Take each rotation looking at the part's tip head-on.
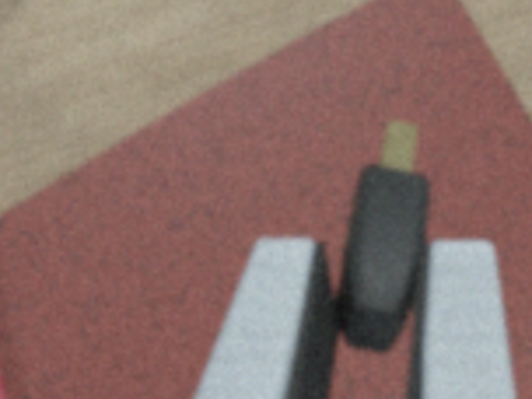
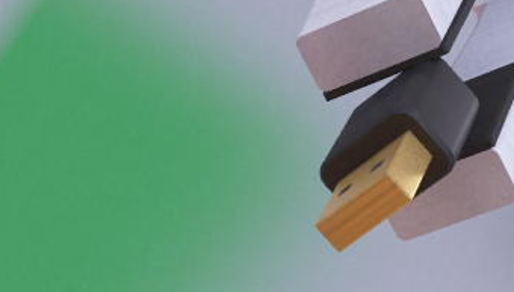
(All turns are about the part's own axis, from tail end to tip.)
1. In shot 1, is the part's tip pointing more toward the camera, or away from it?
Away
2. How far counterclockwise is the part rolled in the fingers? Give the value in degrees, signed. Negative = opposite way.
+15
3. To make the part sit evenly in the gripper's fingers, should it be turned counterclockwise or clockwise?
Clockwise
